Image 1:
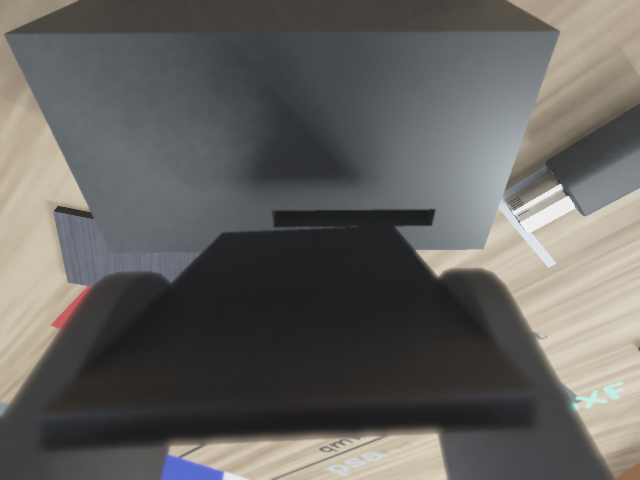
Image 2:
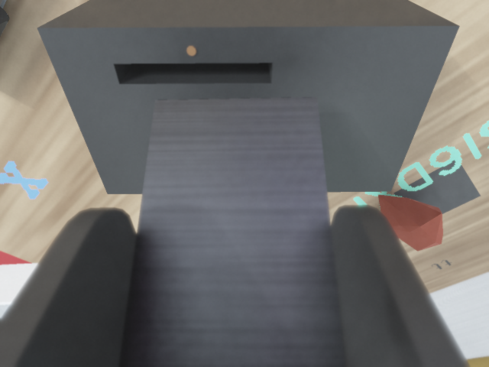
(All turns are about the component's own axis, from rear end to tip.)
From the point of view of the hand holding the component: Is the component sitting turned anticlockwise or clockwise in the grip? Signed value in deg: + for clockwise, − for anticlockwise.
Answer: -2

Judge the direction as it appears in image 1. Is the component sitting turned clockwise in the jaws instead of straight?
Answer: no

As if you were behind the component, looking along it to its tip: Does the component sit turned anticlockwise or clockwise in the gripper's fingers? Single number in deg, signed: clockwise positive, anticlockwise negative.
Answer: -2
